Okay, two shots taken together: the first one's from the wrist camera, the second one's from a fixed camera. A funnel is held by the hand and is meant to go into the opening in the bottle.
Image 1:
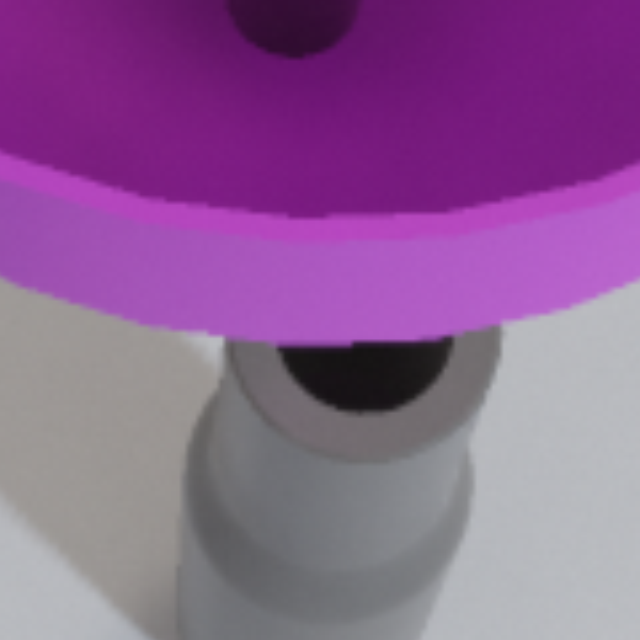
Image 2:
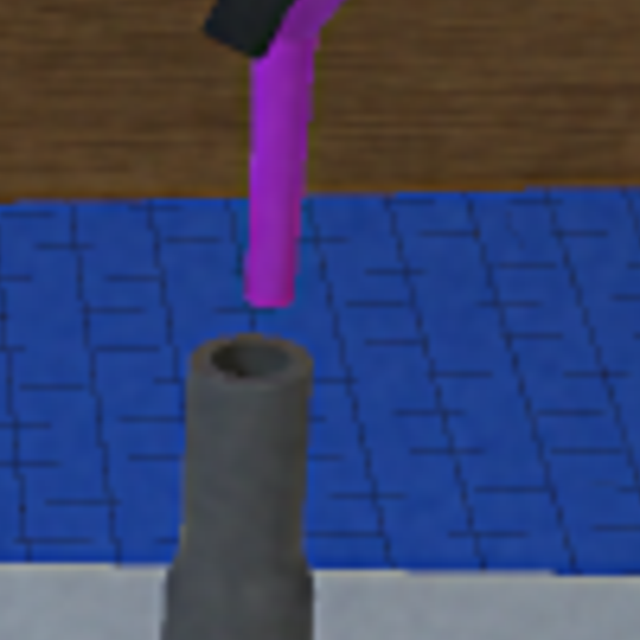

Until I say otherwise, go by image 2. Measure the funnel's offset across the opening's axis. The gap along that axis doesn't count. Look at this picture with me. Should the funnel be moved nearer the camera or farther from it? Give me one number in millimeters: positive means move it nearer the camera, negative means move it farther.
+5.5 mm

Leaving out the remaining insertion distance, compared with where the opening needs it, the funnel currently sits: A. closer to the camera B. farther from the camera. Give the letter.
B

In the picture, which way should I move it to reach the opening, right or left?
left
